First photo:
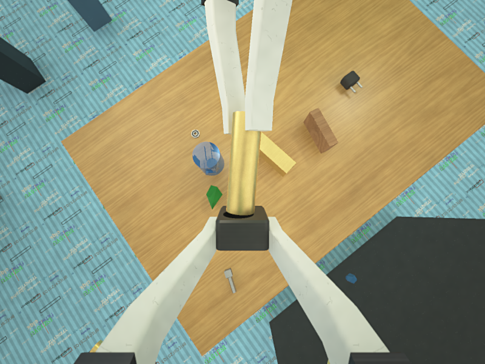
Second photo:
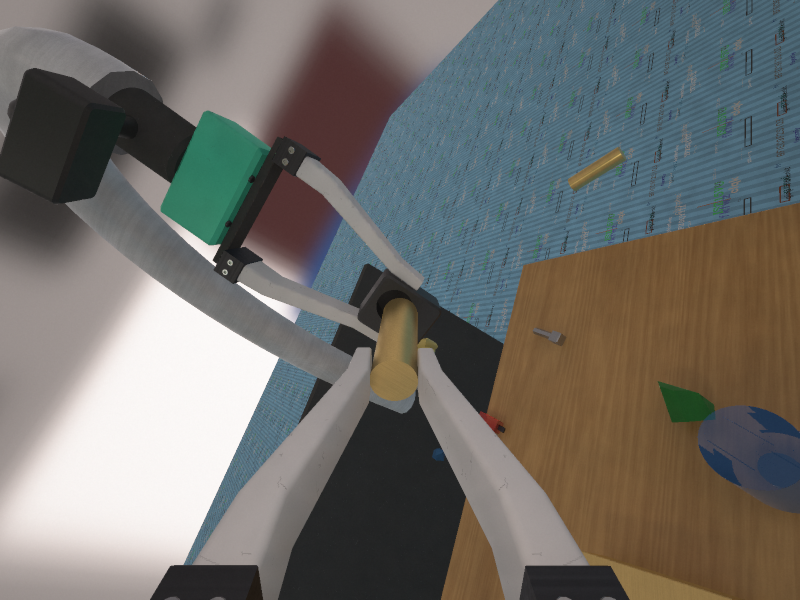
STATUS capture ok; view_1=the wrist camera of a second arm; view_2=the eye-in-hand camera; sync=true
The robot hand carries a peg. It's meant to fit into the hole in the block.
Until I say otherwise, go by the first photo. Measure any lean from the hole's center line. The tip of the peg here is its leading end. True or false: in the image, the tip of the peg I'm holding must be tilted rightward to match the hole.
True

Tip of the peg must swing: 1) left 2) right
2

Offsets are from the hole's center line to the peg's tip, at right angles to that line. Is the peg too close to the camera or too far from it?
Too far

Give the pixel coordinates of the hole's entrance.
(238, 214)

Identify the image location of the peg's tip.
(240, 210)

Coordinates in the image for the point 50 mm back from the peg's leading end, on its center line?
(245, 147)

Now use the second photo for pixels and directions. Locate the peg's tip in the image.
(400, 313)

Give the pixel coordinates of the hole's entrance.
(394, 307)

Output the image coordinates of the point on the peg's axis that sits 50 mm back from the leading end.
(396, 353)

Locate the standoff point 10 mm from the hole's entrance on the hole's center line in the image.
(394, 312)

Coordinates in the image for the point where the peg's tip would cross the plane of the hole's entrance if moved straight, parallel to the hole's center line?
(400, 313)

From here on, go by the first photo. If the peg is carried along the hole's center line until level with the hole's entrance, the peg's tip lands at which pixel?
(240, 212)

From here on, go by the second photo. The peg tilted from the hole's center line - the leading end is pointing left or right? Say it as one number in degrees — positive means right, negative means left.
3
